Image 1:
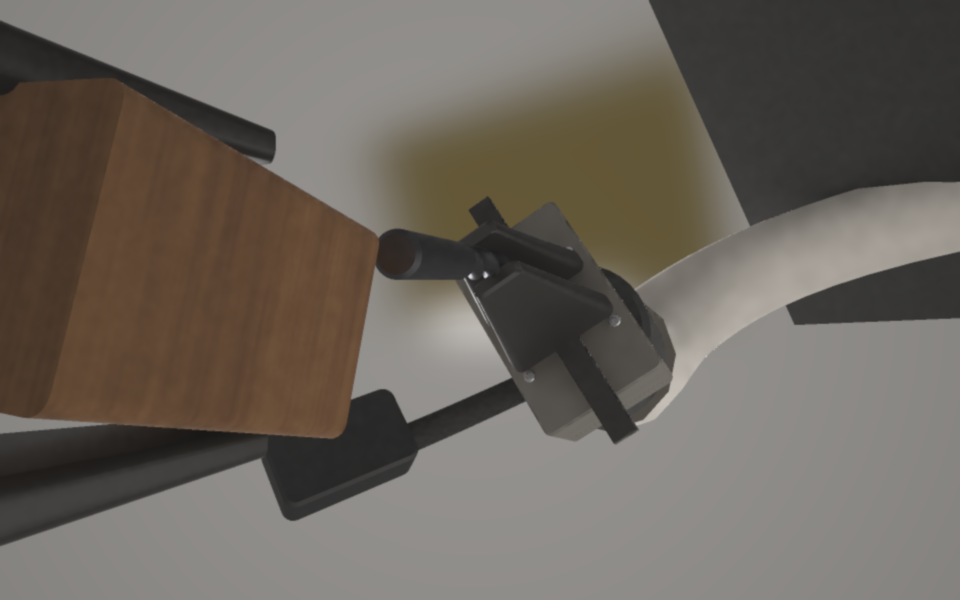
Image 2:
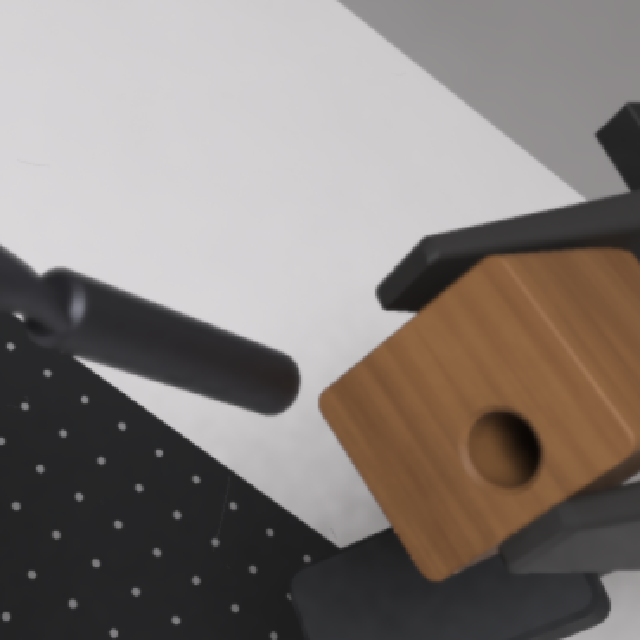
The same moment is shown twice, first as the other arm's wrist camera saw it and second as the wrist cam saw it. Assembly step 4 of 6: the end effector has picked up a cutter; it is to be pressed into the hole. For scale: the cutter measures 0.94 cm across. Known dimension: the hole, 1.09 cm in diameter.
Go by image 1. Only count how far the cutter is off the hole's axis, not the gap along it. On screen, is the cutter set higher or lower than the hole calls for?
higher
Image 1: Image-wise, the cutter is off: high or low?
High
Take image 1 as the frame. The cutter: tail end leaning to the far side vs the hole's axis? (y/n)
Yes
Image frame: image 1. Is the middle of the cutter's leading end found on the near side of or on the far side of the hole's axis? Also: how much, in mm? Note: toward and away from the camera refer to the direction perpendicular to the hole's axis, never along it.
10 mm to the near side
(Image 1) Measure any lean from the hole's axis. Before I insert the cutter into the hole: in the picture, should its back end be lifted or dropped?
Dropped
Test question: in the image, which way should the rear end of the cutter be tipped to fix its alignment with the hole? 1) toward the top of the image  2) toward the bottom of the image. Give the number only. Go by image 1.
2
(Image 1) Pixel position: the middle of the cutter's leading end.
(395, 254)
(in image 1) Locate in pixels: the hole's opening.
(240, 358)
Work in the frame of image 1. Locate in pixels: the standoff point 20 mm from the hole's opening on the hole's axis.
(311, 372)
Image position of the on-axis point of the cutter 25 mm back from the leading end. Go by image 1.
(431, 258)
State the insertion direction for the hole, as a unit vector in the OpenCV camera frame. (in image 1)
[-0.37, -0.21, -0.91]
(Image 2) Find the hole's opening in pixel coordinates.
(500, 450)
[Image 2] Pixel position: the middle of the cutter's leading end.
(275, 384)
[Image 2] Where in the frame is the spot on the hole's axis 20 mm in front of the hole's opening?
(433, 473)
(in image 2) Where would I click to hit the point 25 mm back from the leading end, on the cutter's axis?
(173, 348)
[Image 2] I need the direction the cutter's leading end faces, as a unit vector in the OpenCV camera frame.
[0.60, 0.30, 0.74]
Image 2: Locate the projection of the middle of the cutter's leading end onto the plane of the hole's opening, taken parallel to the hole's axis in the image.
(338, 372)
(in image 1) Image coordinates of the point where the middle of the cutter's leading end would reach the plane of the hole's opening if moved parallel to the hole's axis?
(346, 225)
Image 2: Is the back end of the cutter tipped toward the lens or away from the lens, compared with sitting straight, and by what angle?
Toward the lens, 7°
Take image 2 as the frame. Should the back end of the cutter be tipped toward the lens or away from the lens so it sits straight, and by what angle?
Away from the lens, 7°
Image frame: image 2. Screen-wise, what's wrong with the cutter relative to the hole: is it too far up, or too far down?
It's too far up on the screen.
